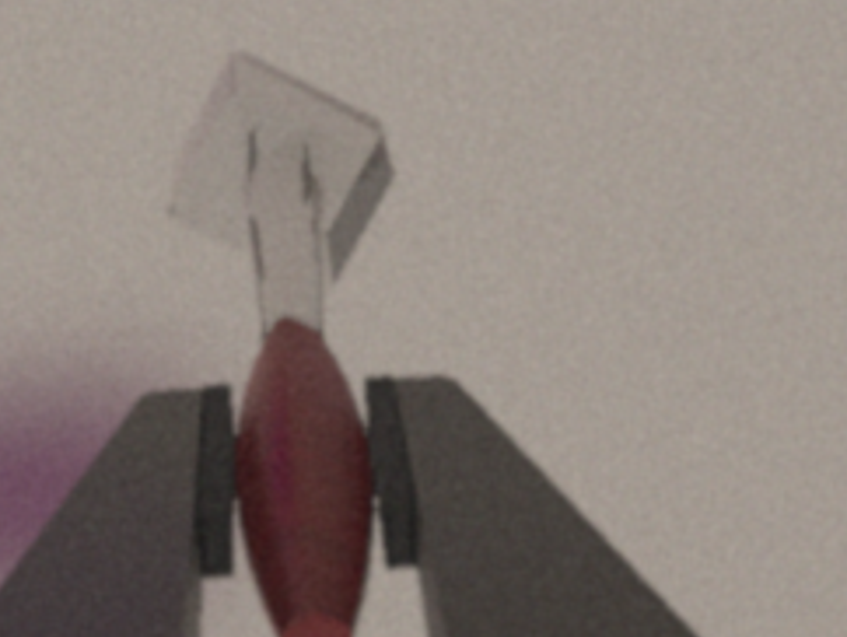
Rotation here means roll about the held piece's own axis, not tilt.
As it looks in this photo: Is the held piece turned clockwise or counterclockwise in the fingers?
Clockwise
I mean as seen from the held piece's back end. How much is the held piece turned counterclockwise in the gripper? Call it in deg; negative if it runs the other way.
-31.0
